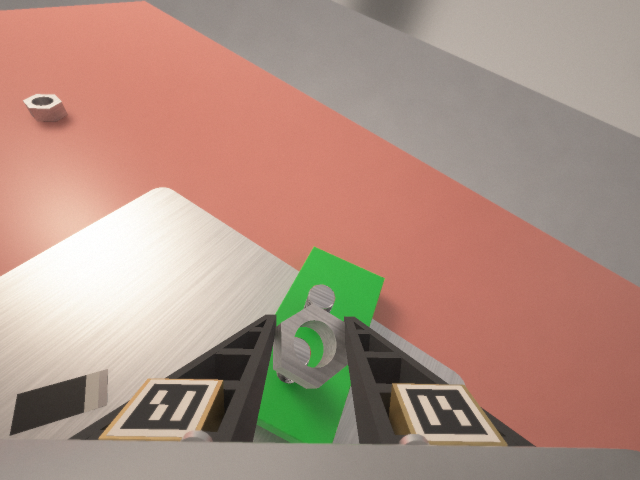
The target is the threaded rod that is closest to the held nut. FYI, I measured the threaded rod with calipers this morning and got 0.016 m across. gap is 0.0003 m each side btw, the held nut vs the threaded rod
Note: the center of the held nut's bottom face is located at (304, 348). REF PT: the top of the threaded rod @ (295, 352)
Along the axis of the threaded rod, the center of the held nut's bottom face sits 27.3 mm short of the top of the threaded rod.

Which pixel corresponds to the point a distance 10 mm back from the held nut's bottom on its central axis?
(312, 344)
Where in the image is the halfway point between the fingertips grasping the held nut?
(310, 322)
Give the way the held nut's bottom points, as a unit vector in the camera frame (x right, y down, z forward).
[-0.35, 0.43, 0.83]
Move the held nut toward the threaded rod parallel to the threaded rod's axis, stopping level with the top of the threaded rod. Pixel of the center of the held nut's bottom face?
(296, 368)
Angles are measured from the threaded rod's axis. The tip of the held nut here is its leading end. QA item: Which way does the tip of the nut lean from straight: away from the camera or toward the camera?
The tip leans 8° away from the camera.
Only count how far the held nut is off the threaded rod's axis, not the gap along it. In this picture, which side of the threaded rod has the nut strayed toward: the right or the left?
It has strayed toward the right.
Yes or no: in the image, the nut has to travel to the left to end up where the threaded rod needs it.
Yes
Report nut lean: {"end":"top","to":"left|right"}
{"end":"top","to":"right"}
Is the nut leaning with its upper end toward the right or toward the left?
Its upper end is leaning toward the right.
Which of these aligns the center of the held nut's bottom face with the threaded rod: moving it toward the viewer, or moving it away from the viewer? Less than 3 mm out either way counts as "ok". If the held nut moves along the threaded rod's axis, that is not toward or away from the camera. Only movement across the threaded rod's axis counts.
away
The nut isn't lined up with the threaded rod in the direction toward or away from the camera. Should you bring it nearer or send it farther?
Farther
